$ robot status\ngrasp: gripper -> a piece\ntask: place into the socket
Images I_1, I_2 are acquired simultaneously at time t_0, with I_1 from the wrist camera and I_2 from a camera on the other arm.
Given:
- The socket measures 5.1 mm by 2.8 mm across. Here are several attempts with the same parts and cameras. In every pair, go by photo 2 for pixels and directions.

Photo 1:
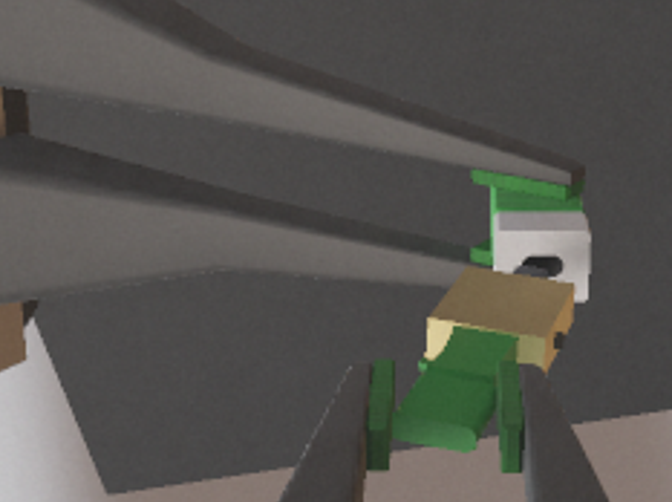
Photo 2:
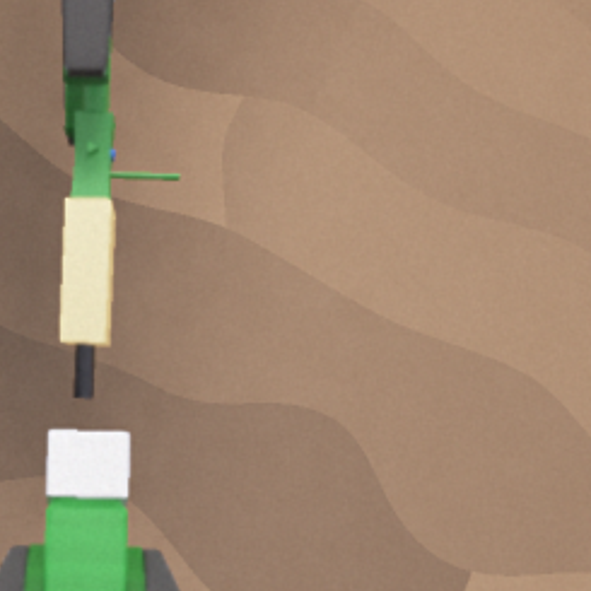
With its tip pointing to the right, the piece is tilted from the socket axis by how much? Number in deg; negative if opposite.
-1
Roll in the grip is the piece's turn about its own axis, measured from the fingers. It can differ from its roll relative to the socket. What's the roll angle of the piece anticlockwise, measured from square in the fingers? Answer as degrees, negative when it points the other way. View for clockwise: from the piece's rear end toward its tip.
-3
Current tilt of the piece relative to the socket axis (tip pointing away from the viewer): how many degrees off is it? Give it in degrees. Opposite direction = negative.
16

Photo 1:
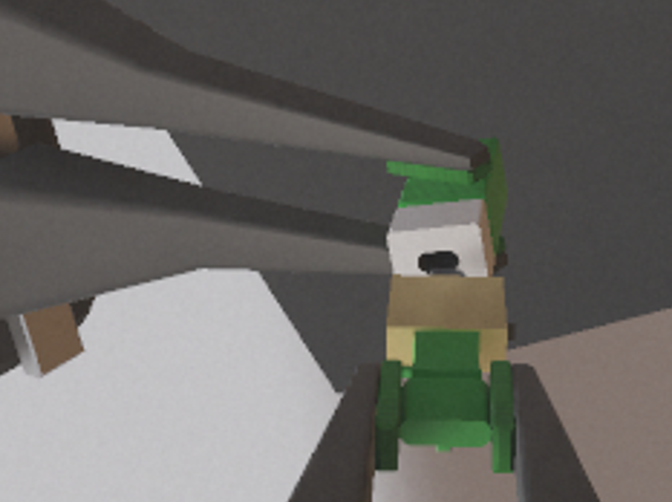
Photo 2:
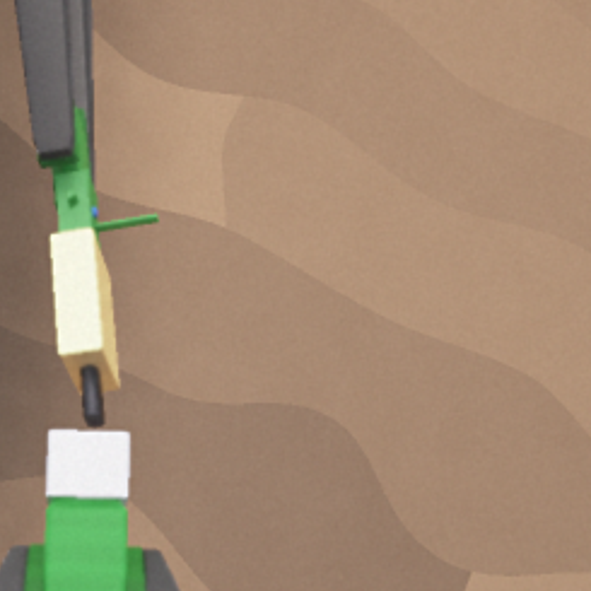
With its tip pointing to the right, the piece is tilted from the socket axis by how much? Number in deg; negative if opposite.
5
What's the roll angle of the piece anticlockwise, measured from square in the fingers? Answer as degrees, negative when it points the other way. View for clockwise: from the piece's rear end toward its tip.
-1
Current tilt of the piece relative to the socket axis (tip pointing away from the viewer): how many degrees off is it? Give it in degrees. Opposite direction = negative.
-8

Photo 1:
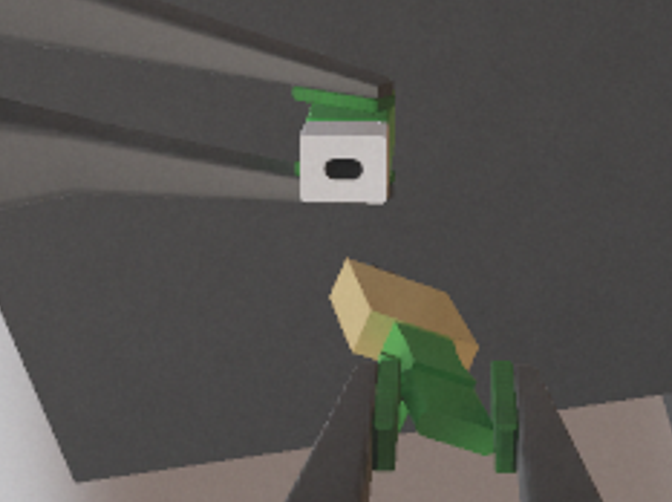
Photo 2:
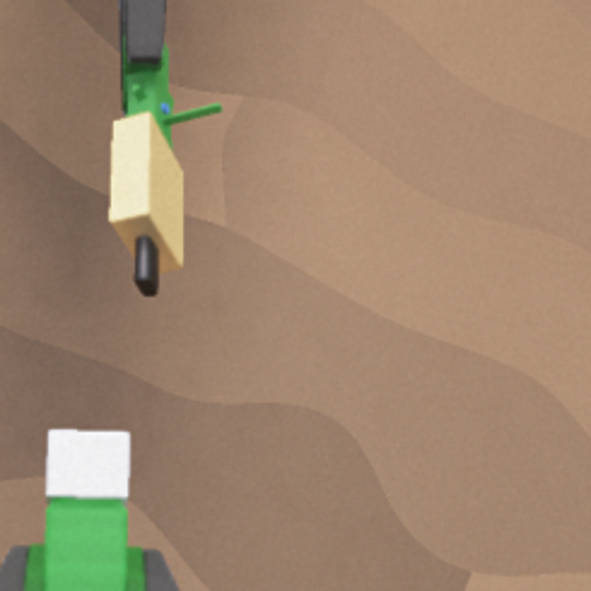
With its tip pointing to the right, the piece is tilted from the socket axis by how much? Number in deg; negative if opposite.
0
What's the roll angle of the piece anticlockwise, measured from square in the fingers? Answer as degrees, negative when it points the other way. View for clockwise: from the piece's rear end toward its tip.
-24
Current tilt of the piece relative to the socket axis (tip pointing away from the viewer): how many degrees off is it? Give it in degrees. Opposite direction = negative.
-13

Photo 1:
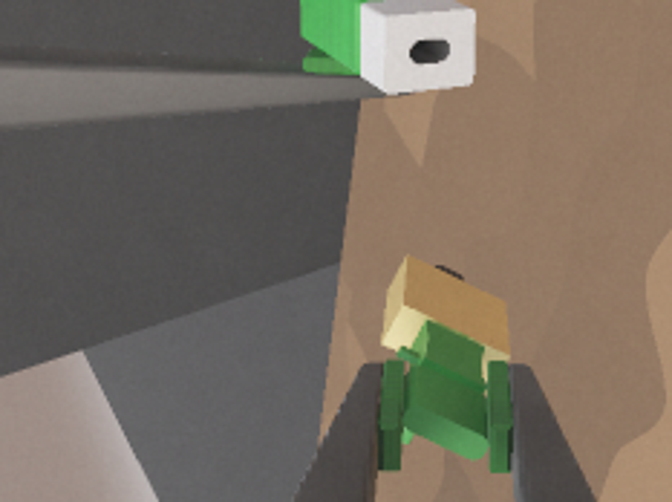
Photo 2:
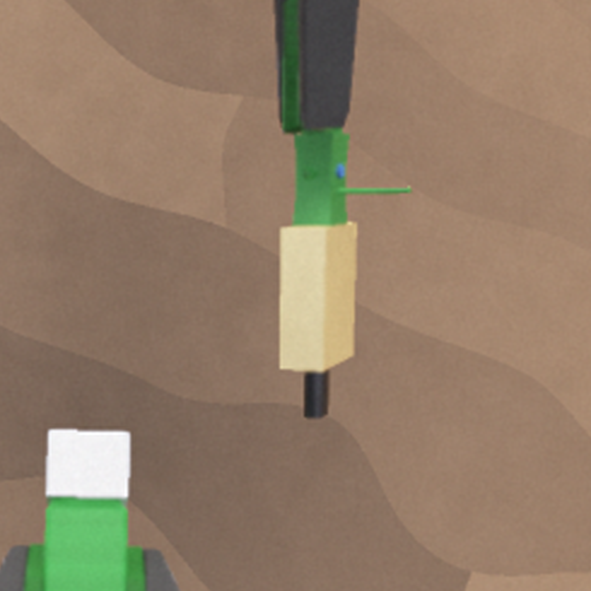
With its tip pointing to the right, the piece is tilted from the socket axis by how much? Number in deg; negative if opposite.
0
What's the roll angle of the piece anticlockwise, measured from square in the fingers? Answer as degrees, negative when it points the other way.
-27
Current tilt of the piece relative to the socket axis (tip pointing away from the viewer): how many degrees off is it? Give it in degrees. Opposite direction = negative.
26

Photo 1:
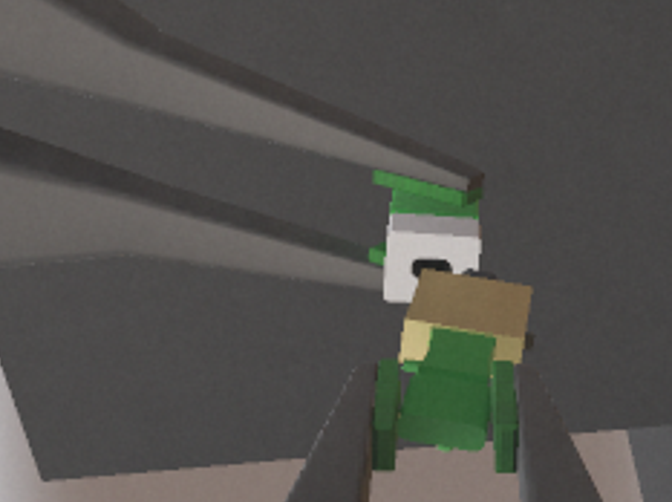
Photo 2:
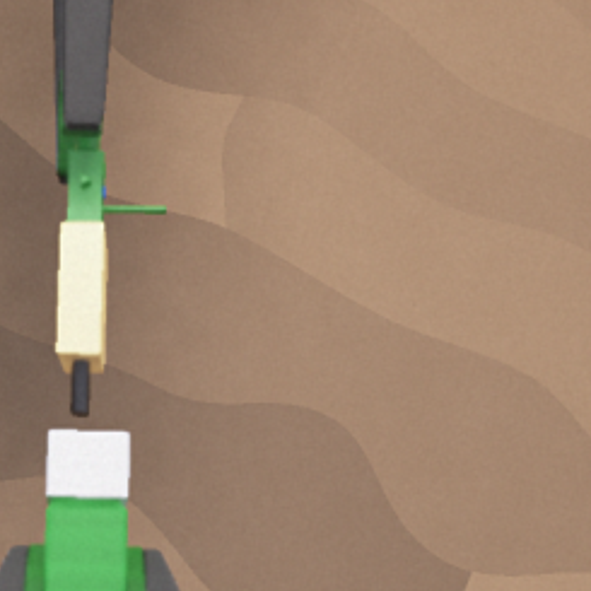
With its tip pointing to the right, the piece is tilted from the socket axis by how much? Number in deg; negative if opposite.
0
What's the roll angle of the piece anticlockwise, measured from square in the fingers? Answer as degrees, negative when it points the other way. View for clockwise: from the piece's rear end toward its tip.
-7
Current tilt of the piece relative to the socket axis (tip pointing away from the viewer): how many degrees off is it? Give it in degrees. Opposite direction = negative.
6
